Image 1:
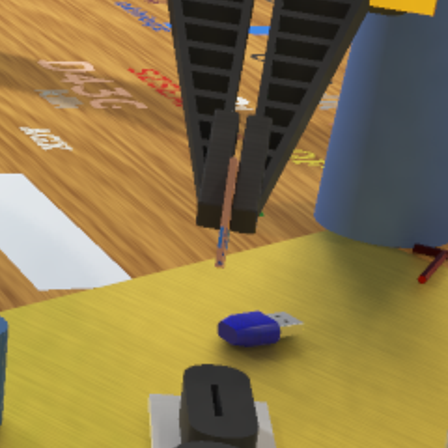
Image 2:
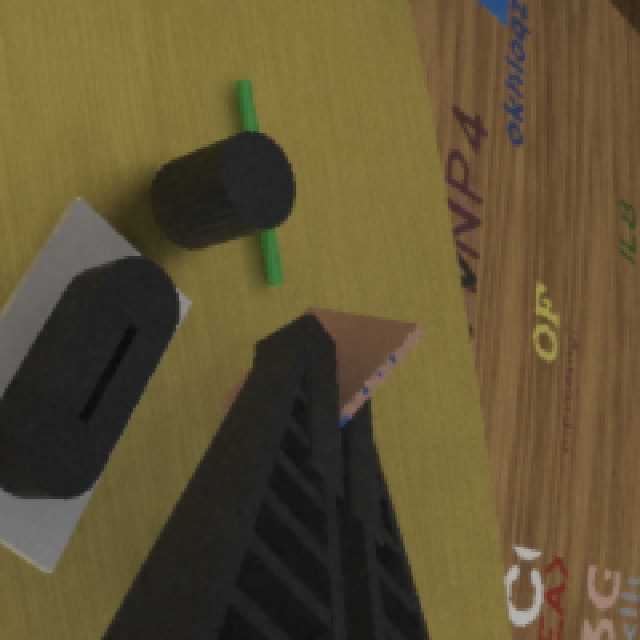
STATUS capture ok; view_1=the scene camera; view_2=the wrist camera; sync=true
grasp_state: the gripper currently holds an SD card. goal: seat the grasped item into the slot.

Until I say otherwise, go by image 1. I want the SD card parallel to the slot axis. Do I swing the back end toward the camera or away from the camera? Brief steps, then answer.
If it were straight, the SD card would be seen about 71° from end-on
It's seen about 90° from end-on
Its back end leans 90 - 71 = 19° away from the camera, so its leading end points toward the camera
Answer: toward

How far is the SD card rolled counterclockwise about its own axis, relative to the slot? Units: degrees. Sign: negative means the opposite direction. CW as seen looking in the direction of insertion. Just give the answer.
-8

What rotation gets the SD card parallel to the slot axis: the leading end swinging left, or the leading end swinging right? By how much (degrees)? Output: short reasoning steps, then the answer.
Leading end at (219, 267)
30 mm back along its center line: (234, 167)
If it were straight, that would be at (230, 170)
The difference has a component of 3.0 px right
At about 3.43 px/mm, that's 3.0 / 3.43 = 0.9 mm
Its back end leans asin(0.9 / 30) = 2° that way, so its leading end points left
Answer: 2° right
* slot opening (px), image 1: (216, 400)
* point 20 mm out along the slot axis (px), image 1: (223, 339)
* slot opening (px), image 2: (109, 372)
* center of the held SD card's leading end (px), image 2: (266, 358)
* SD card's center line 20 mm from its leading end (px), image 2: (328, 373)
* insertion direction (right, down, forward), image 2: [-0.71, 0.07, 0.70]
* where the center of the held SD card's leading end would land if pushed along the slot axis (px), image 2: (123, 380)
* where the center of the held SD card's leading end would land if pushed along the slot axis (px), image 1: (204, 400)
